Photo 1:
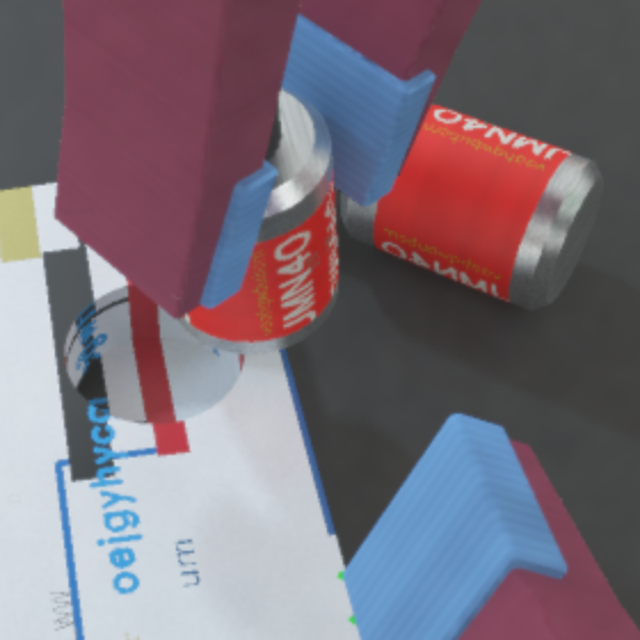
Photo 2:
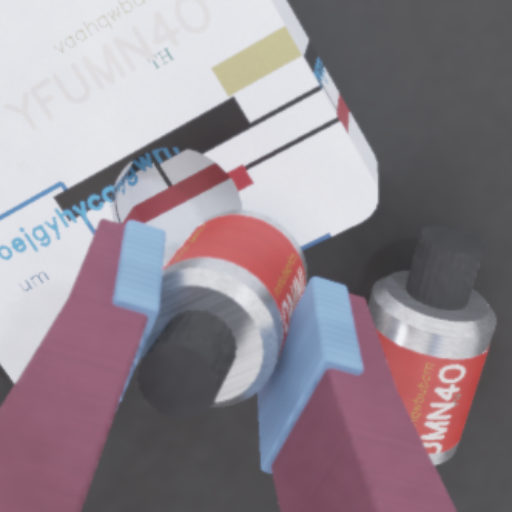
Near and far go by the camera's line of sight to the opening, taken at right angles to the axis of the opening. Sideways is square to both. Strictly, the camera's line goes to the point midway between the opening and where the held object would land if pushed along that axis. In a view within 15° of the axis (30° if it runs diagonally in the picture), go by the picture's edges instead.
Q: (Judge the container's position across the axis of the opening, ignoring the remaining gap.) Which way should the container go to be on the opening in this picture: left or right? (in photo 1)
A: left

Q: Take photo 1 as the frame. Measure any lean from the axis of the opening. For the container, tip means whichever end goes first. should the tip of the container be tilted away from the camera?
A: no

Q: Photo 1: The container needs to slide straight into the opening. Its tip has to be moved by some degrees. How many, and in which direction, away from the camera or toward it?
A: 4 degrees, toward the camera.

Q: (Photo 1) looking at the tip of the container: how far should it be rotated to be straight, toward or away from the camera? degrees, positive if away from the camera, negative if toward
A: -4°

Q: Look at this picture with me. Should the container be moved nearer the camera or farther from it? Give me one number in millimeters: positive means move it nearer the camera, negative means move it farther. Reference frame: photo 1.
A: +9 mm

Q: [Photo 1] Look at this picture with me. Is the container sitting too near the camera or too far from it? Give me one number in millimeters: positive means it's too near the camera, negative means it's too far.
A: -9 mm

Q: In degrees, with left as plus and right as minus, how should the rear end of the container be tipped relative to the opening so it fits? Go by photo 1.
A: -5°

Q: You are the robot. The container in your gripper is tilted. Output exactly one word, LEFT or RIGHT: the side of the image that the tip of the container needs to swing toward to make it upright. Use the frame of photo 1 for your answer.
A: LEFT
